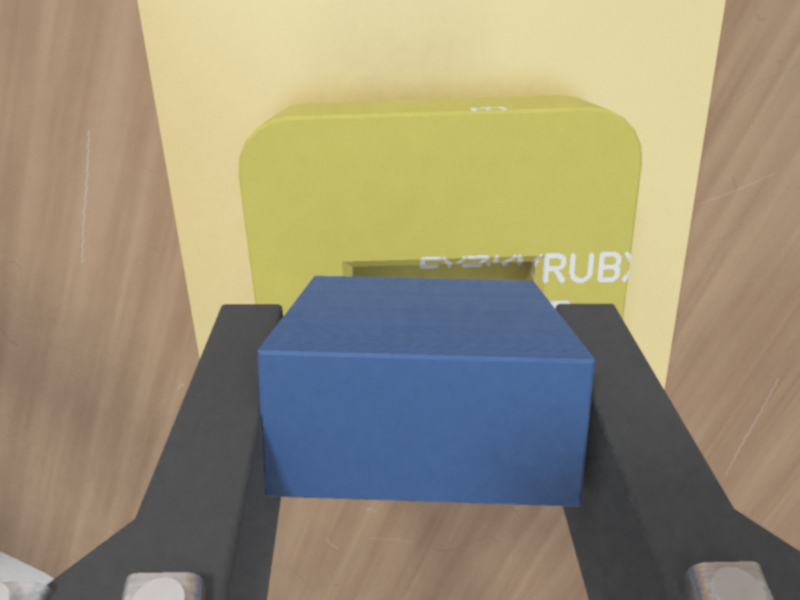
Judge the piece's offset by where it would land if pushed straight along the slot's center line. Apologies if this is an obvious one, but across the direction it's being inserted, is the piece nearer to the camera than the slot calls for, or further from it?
nearer
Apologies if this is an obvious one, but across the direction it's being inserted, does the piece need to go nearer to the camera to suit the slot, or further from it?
further
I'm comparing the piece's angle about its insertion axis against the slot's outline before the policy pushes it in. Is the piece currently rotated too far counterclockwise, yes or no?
No.
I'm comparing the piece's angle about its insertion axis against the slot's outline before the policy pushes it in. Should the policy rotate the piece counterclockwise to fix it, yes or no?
Yes.
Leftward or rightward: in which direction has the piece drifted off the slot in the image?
Leftward
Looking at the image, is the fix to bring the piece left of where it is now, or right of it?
The fix is to bring it right.
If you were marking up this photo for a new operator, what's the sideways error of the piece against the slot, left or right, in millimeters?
Left, 5.0 mm
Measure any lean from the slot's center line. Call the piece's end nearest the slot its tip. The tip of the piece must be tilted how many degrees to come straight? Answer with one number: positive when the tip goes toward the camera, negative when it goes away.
+8.9°
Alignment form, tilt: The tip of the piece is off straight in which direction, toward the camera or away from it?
The tip is off straight by 8.9° away from the camera.
